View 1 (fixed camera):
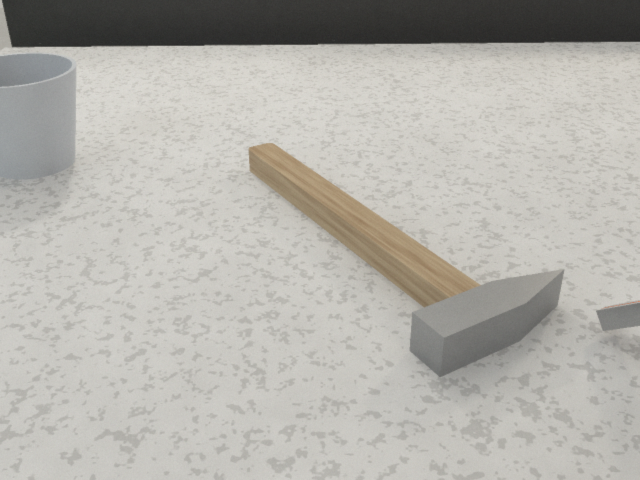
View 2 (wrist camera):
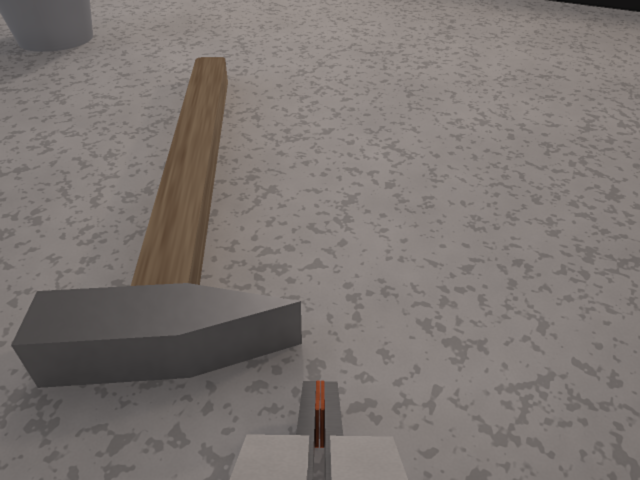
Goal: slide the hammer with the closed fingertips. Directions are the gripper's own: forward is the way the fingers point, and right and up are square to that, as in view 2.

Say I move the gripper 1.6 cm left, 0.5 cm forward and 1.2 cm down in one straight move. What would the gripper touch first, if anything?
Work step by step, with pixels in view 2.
Path of the gripper's tip: (320, 396) to (274, 427)
Height above the table: 0.7 cm to -0.6 cm
After 0.4 cm, a finger hits the table at (306, 419).
Answer: The table

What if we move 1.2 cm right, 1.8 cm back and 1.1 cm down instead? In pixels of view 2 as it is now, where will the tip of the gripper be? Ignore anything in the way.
(358, 452)

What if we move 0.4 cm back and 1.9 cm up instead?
(320, 342)
